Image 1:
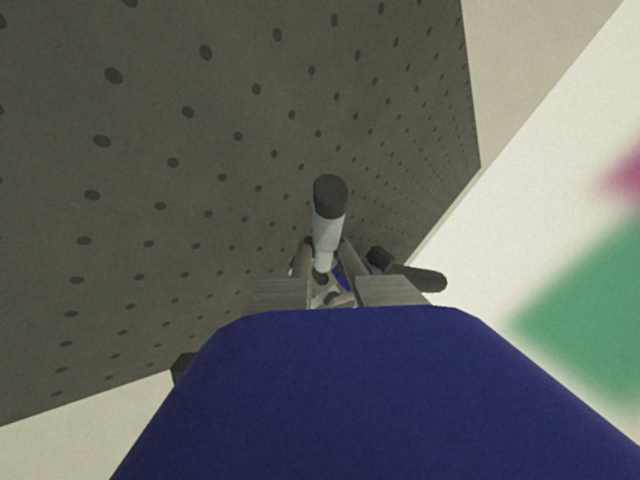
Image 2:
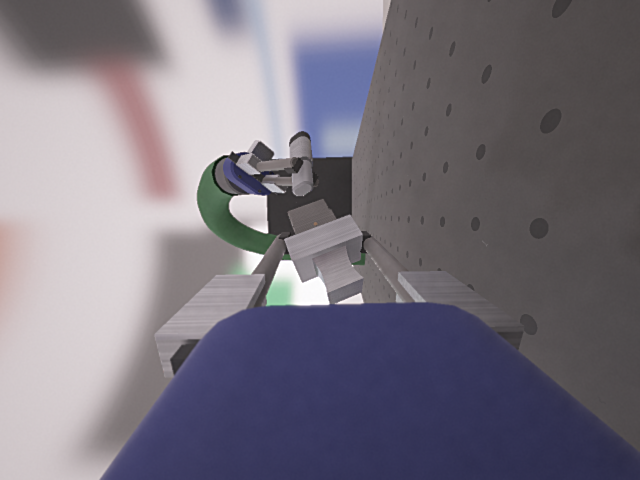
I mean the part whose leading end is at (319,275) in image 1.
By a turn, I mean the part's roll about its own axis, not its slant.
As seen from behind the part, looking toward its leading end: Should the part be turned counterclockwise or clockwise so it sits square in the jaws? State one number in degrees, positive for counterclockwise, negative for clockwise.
-7

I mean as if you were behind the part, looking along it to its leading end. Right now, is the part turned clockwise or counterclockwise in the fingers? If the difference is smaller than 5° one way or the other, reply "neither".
counterclockwise

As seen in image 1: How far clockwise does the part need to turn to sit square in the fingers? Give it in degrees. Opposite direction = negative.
-7

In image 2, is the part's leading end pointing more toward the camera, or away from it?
away

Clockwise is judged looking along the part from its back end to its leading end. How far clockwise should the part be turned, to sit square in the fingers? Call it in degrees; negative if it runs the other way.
7

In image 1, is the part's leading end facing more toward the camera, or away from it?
toward
